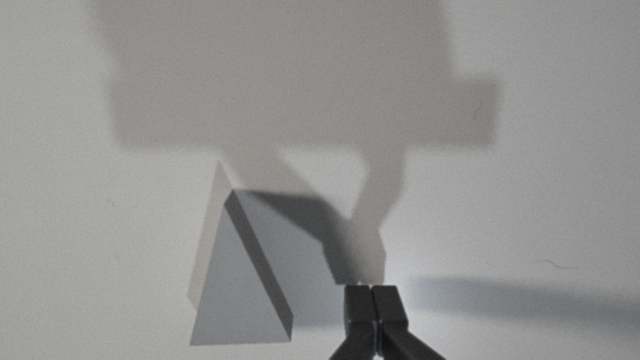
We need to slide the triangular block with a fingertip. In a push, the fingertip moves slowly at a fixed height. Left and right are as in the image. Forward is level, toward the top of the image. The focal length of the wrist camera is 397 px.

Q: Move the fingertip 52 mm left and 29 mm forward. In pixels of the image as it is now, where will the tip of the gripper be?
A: (213, 224)

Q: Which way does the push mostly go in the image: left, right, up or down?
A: left

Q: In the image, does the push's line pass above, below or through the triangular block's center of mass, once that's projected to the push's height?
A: Above it

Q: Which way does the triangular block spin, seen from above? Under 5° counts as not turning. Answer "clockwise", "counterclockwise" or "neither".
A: counterclockwise
